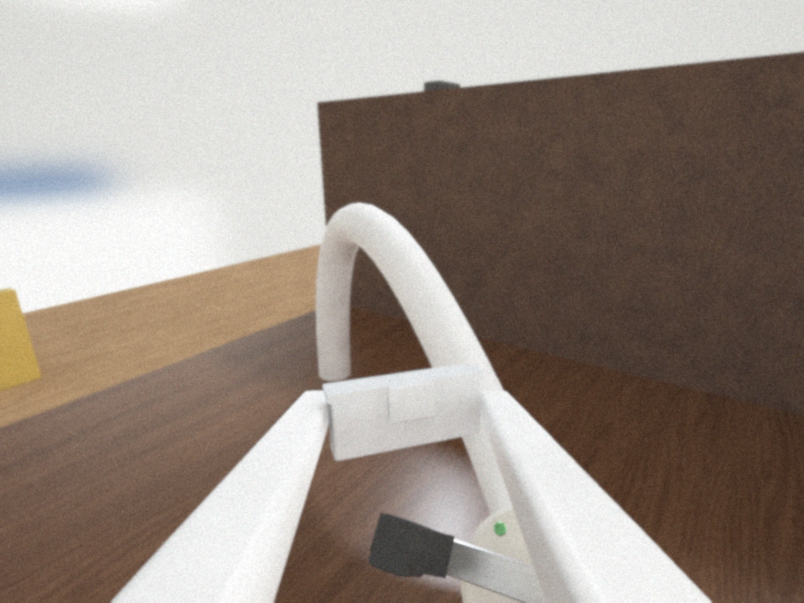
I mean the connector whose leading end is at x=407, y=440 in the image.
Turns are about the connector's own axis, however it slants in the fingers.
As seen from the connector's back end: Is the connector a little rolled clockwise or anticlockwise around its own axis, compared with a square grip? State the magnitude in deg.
Anticlockwise, 18°
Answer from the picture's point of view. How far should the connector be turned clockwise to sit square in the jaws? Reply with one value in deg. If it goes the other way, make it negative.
18
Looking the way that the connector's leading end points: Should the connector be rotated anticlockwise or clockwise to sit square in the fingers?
Clockwise
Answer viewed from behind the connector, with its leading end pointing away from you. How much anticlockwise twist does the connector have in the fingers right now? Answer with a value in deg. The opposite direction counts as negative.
18
